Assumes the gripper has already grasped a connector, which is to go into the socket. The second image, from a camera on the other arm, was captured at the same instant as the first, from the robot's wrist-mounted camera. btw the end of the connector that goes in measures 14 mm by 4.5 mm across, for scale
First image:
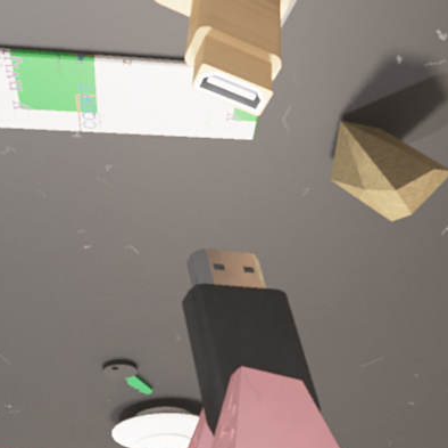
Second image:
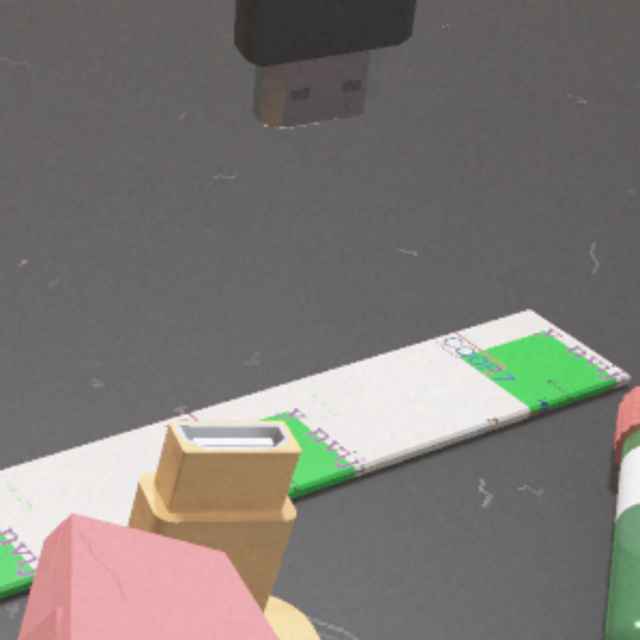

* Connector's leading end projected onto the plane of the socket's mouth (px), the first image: (232, 97)
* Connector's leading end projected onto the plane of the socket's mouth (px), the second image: (226, 430)
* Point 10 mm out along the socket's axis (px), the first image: (230, 122)
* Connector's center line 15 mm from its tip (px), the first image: (241, 324)
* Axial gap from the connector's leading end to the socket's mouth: 44.9 mm
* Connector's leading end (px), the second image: (316, 114)
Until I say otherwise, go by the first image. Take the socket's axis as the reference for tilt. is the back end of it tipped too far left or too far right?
right
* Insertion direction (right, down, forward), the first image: [0.02, -0.86, 0.51]
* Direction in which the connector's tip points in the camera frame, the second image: [0.05, 0.72, 0.69]
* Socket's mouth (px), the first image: (231, 90)
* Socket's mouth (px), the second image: (235, 436)
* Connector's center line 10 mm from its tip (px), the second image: (323, 34)
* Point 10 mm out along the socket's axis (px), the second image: (253, 373)
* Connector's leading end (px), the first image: (224, 257)
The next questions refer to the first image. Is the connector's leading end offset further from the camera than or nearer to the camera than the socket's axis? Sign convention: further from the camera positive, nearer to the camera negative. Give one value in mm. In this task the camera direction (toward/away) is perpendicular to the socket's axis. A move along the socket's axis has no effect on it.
1.7
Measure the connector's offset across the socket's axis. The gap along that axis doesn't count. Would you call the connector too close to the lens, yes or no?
No
